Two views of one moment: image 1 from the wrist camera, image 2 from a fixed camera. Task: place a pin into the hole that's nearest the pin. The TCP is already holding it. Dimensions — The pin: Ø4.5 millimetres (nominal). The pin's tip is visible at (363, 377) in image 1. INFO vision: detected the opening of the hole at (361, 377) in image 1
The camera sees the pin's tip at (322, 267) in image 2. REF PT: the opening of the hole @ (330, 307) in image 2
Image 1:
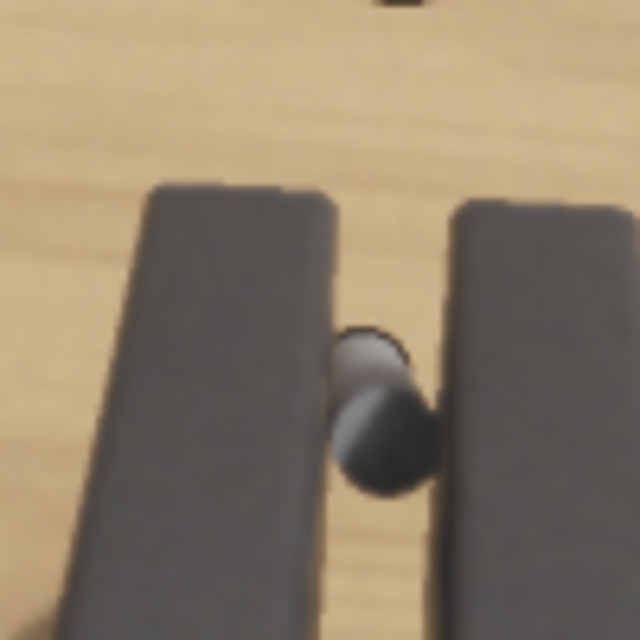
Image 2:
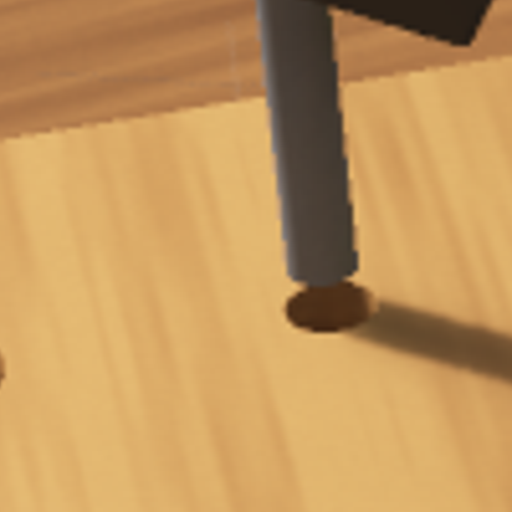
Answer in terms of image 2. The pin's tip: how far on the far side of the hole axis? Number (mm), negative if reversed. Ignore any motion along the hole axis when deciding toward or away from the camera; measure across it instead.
0.1
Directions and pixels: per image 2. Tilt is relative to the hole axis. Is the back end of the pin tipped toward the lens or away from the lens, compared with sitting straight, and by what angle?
Away from the lens, 2°
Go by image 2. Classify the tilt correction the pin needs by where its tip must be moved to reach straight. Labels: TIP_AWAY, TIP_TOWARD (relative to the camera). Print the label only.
TIP_AWAY
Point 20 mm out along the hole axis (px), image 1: (356, 406)
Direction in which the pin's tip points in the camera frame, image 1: [-0.10, -0.01, 1.00]
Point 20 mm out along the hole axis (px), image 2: (300, 32)
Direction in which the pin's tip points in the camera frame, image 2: [0.08, 0.87, 0.49]
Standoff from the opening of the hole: 2.9 mm
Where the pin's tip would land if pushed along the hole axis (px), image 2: (326, 306)
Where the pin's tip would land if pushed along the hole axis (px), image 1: (364, 373)
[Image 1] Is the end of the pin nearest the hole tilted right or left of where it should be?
left
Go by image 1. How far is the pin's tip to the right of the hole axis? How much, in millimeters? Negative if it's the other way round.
0.1
